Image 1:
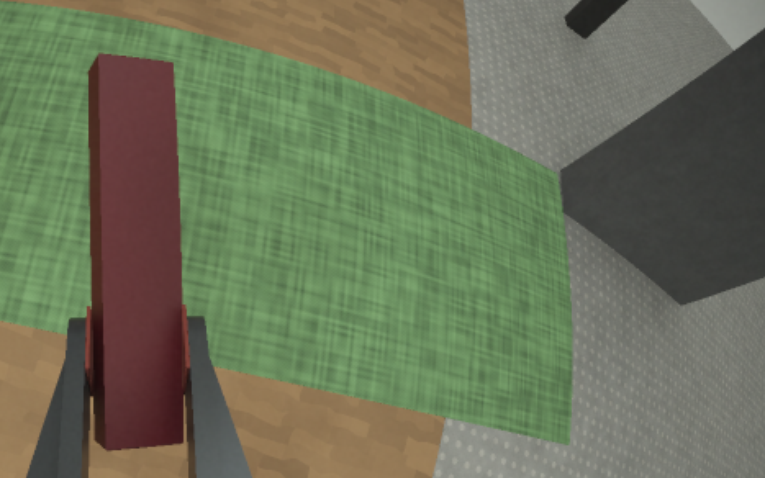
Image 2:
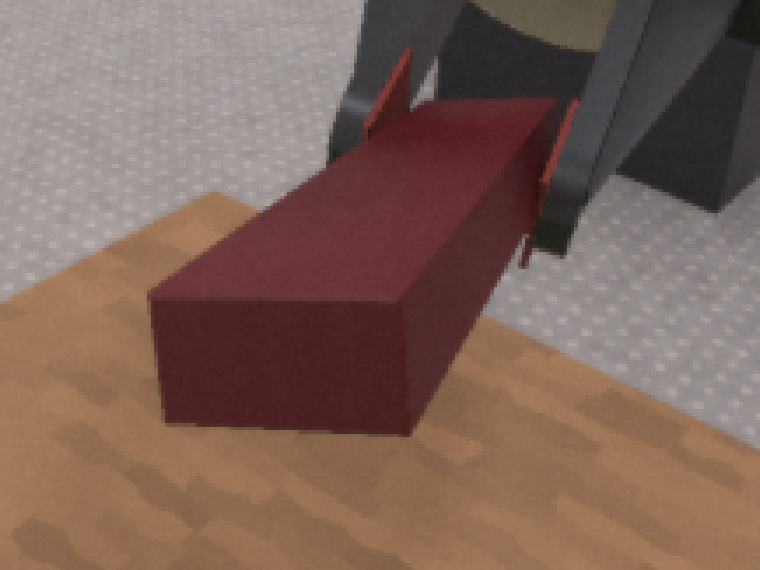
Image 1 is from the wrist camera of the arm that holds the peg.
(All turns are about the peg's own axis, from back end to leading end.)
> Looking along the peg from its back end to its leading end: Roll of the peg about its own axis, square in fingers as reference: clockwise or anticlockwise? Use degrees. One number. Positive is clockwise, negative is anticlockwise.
19
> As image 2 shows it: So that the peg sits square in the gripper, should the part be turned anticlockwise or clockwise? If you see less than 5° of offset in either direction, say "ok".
Clockwise
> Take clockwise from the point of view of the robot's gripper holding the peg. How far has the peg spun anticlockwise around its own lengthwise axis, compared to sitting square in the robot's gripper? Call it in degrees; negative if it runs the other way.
-19
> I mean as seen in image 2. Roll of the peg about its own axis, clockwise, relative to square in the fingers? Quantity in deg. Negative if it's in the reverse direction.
-19
